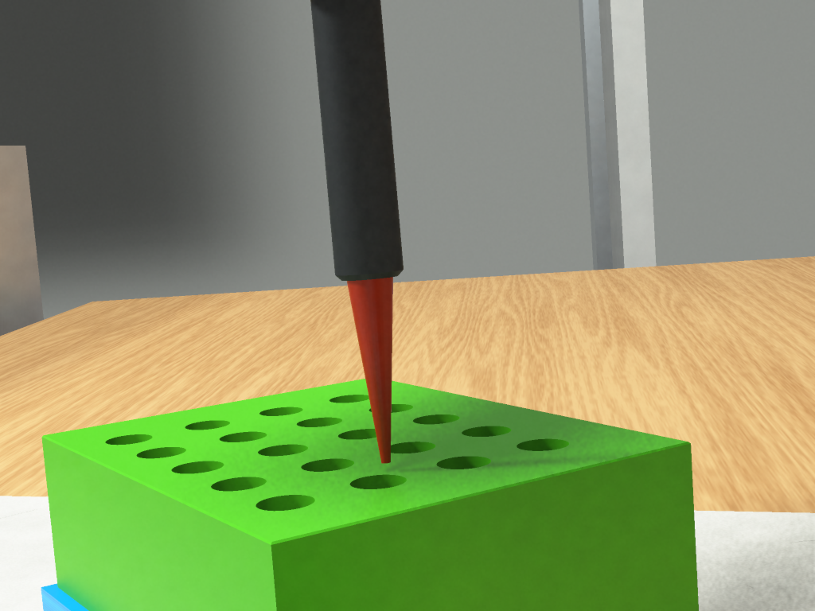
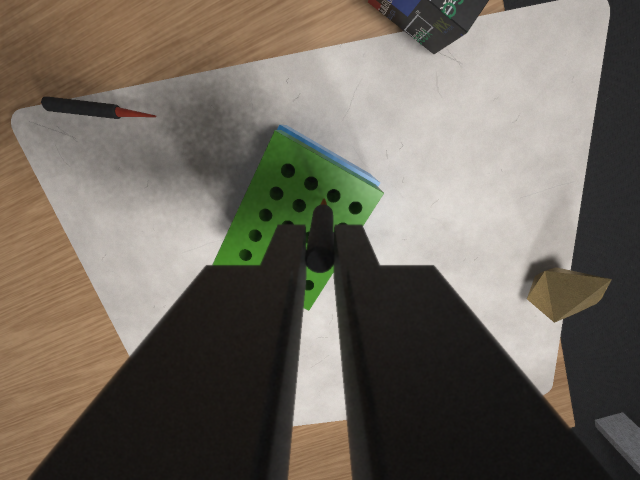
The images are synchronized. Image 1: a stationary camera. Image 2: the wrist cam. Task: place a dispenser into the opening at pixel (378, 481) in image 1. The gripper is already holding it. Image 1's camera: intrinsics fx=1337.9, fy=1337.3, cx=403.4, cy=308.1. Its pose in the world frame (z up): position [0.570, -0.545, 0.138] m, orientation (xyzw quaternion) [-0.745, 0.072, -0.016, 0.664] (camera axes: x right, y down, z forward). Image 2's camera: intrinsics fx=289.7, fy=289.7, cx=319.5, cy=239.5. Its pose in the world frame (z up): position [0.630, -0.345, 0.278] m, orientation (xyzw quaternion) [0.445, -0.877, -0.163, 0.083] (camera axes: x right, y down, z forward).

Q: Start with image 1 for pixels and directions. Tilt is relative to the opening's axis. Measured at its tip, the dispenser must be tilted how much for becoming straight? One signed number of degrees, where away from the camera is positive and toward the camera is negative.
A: +3°

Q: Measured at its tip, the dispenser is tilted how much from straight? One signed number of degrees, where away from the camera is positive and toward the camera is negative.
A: -3°

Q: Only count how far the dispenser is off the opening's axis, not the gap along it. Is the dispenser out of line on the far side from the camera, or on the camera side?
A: On the far side from the camera, 6.6 mm.

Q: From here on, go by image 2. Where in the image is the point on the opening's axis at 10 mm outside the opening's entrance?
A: [334, 199]

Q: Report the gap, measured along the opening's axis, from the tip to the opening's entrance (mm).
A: 1.6 mm

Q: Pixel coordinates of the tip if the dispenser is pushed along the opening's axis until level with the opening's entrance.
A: [324, 198]

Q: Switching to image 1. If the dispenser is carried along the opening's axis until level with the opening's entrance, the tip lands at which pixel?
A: [386, 471]

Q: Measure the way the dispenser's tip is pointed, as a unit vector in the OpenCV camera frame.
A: [0.09, 0.99, 0.07]

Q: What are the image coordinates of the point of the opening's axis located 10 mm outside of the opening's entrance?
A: [373, 423]

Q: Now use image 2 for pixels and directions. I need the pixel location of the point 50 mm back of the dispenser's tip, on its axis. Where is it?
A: [322, 224]

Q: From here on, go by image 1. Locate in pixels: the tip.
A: [386, 462]

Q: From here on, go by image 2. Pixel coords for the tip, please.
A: [324, 199]

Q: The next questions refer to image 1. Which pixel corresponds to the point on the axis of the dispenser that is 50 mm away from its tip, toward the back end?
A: [360, 171]

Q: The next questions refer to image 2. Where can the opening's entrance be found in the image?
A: [333, 195]

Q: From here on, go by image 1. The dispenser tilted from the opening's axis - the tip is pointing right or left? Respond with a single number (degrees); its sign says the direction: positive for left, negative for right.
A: -1
